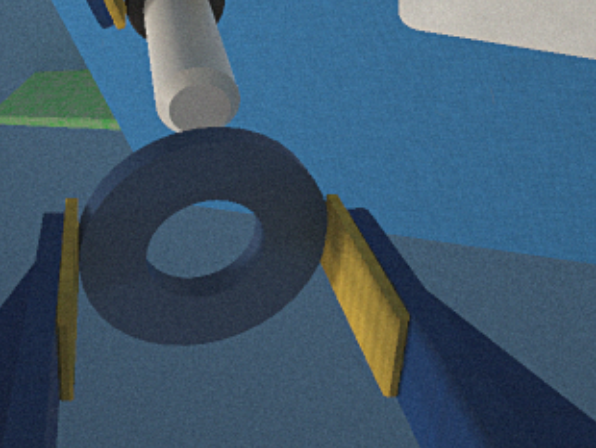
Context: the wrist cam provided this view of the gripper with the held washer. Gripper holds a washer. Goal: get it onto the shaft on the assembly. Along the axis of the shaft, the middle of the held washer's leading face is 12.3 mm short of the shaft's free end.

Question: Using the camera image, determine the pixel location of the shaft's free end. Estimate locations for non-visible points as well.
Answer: [199, 109]
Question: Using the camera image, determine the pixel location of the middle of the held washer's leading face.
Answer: [198, 231]
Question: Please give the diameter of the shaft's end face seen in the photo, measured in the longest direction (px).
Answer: 62
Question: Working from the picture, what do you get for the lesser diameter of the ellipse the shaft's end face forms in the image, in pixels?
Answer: 50
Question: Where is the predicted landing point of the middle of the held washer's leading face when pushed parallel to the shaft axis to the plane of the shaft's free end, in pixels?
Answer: [189, 178]
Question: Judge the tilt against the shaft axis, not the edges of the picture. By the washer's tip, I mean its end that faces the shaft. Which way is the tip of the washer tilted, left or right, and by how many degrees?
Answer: Left, 9.0 degrees
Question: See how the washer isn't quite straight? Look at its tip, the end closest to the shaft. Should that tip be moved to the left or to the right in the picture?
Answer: Right
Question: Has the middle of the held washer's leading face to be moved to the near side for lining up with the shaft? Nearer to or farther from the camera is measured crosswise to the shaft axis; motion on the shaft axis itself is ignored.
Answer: Yes
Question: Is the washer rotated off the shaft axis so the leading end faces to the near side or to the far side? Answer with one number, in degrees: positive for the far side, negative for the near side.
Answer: 3.3
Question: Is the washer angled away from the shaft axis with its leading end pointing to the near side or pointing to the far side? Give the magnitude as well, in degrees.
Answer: 3.3° to the far side
